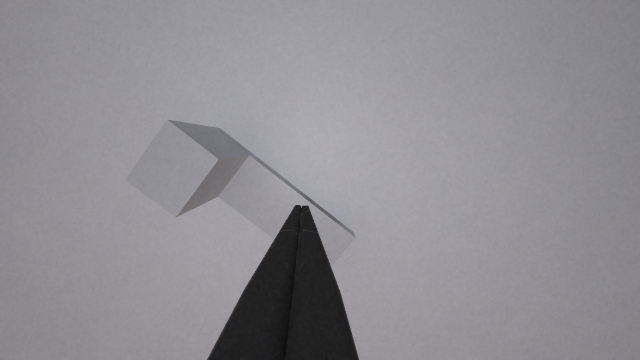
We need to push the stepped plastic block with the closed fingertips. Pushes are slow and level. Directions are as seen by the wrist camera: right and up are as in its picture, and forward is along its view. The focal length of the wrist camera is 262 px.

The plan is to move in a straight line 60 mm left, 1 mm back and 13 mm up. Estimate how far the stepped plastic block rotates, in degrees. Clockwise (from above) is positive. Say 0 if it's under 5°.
0

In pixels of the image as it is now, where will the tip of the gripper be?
[184, 191]

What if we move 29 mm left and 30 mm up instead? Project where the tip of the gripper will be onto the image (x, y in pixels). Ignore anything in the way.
[246, 157]

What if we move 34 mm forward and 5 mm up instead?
[305, 200]
